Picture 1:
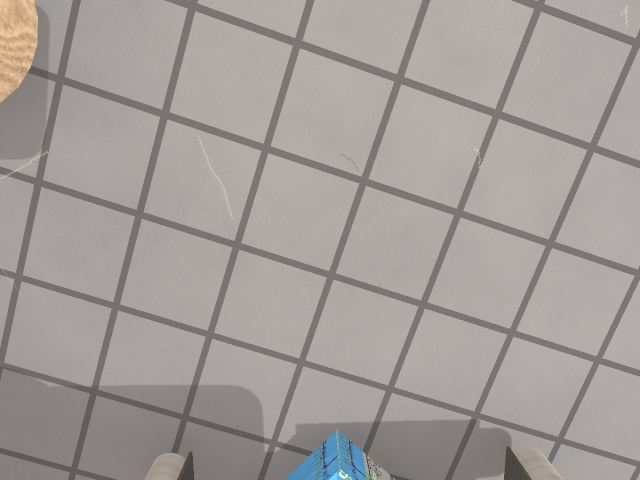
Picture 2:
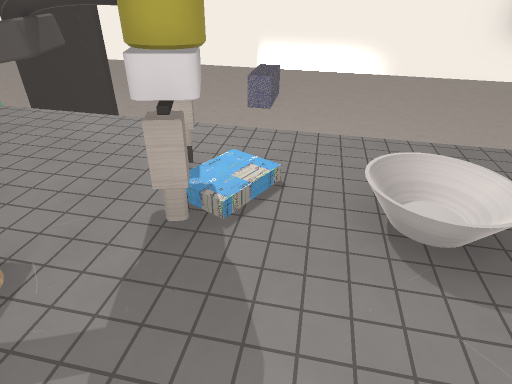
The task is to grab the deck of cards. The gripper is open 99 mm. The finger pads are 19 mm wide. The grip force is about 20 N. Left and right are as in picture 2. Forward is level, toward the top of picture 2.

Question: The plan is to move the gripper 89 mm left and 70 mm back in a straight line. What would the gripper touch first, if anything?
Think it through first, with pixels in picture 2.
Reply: Path of the gripper's tip: (182, 184) to (53, 225)
Height above the table: 10 mm to 10 mm
Nothing is in the way.
Answer: Nothing
